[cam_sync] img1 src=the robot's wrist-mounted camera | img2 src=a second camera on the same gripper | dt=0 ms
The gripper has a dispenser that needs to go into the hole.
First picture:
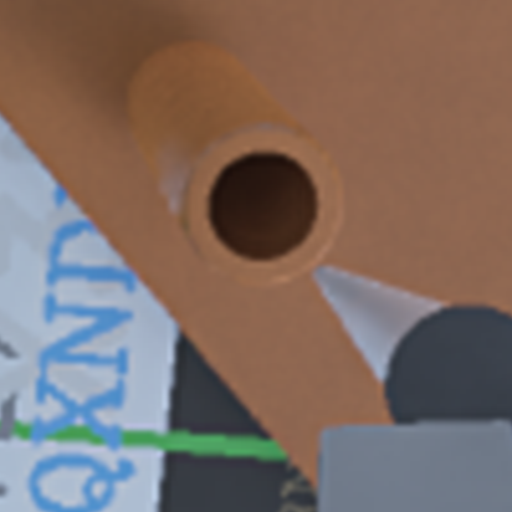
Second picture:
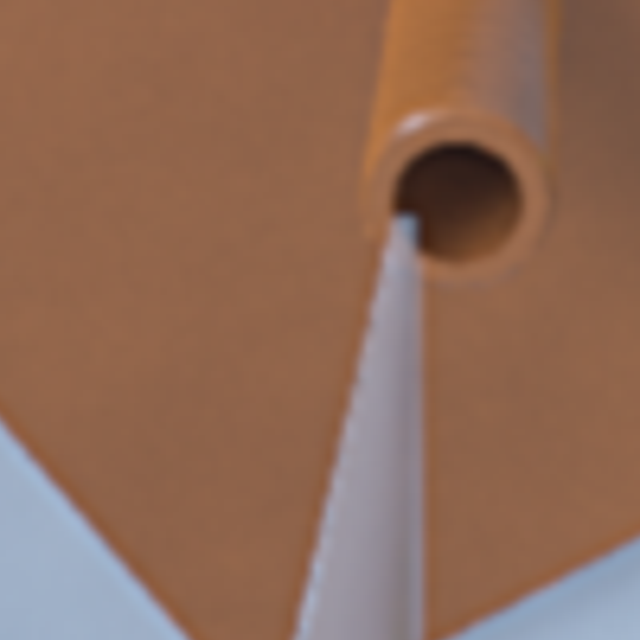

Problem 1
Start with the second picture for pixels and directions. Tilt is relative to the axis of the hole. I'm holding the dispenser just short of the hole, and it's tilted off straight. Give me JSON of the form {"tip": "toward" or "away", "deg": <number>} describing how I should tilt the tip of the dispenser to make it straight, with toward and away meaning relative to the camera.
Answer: {"tip": "away", "deg": 5}

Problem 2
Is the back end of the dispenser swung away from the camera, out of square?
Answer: Yes

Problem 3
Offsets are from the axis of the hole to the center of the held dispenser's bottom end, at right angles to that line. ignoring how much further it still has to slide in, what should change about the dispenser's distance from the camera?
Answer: make it farther

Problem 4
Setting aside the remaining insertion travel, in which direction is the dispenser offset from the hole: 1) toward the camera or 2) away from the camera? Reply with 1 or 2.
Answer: 1

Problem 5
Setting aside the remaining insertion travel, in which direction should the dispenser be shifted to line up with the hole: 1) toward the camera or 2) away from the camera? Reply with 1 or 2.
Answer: 2

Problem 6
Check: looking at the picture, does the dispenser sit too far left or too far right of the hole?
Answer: Too far left

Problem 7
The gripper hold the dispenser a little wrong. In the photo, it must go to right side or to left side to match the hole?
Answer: Right side
